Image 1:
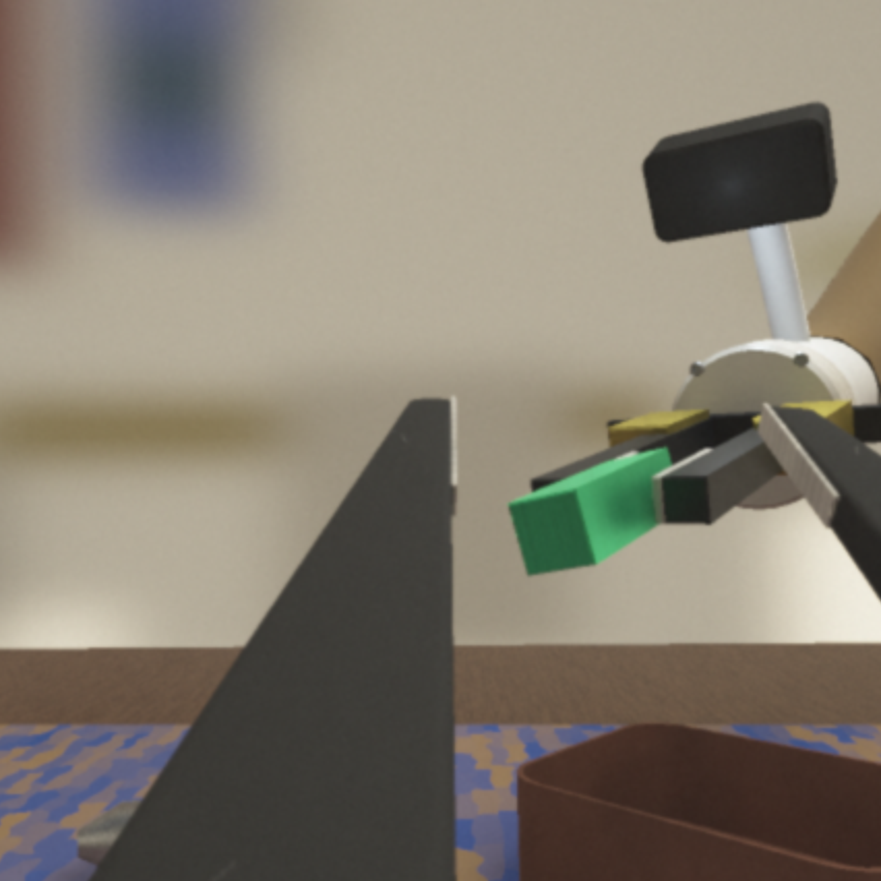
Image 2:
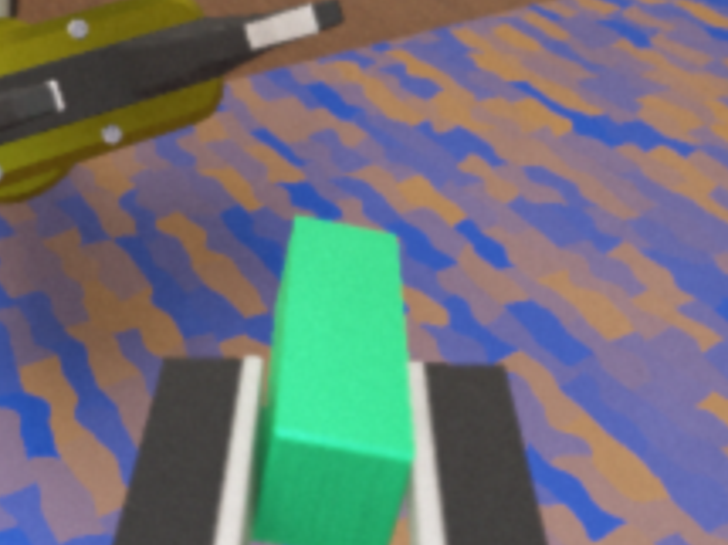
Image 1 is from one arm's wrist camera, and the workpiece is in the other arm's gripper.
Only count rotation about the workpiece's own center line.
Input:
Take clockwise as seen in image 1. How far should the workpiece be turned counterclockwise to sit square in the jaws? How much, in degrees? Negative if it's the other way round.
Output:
-11
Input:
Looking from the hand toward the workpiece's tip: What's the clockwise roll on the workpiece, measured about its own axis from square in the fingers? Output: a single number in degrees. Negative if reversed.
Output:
11
